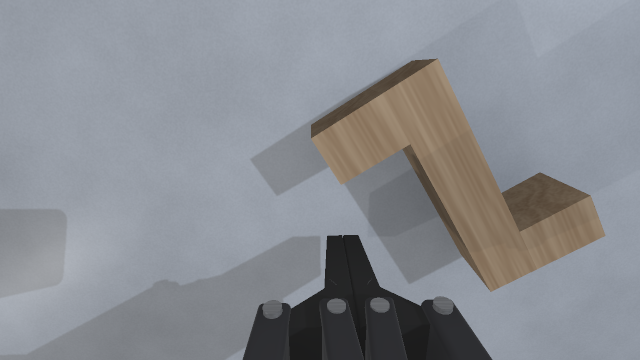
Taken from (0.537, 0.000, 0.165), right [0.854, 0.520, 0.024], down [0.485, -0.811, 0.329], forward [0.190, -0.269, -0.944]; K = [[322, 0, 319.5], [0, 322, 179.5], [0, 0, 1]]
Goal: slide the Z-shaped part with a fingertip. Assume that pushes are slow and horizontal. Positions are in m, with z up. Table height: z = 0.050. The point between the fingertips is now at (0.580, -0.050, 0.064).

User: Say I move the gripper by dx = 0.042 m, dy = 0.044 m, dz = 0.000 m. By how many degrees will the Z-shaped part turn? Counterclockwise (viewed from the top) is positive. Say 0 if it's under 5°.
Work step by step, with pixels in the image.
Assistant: The push goes from (342, 257) to (511, 217).
In the image, it goes mostly right.
The center of mass is at (452, 177). Projected to the push's height, it's at (455, 180).
The push's line passes below the center of mass.
Pushing right, below the center of mass, turns it counterclockwise.
Answer: 31
